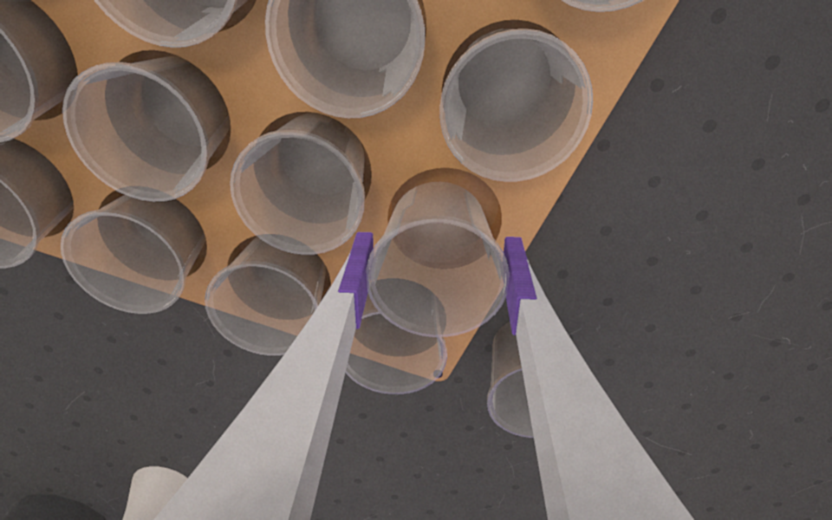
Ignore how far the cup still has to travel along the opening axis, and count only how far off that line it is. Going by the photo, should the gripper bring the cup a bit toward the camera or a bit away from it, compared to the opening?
A bit away from the camera, 2.3 mm.

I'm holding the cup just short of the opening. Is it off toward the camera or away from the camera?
It's off toward the camera.

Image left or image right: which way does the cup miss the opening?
Image left

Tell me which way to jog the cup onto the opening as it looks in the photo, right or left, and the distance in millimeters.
Right, 2.3 millimeters
